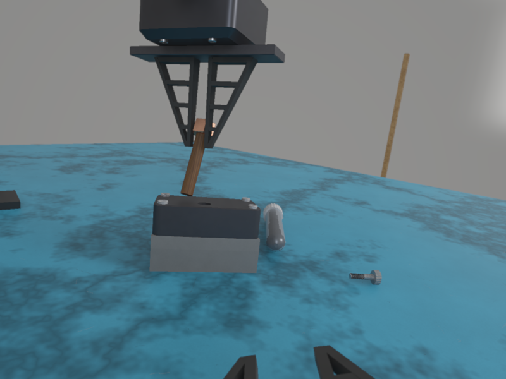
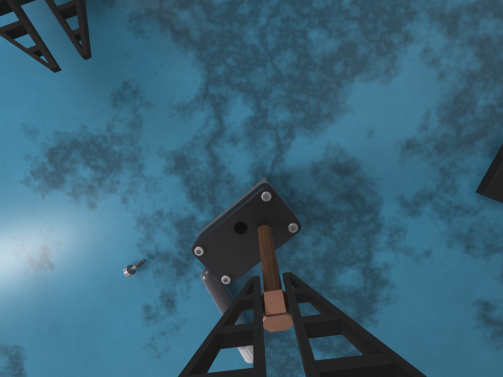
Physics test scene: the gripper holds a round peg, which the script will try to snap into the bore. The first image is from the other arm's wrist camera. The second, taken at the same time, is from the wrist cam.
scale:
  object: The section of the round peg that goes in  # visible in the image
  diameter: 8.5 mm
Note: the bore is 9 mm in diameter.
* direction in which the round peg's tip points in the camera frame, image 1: [-0.22, 0.96, -0.20]
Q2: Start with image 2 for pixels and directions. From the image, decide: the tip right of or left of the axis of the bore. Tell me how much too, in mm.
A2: right, 15.2 mm
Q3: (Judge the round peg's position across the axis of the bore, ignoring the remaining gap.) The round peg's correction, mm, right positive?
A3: -15.2 mm
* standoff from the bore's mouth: 3.8 mm
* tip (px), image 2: (264, 230)
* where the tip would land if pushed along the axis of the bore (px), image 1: (186, 200)
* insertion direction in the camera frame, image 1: [-0.09, 0.98, 0.15]
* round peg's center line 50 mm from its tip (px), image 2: (276, 314)
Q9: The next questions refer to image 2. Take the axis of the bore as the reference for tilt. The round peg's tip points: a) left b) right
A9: a
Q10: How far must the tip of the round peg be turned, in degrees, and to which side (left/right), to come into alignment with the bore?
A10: 3 degrees, right
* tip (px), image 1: (186, 194)
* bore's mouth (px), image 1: (204, 203)
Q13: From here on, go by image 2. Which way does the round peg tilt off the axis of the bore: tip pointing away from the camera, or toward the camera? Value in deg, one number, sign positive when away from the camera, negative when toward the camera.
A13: -21
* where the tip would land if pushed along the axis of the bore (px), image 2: (264, 227)
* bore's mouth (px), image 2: (240, 228)
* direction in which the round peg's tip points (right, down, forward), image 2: [-0.04, -0.52, 0.86]
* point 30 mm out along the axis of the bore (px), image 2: (237, 250)
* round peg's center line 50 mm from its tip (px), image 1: (204, 126)
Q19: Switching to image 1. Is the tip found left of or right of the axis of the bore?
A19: left
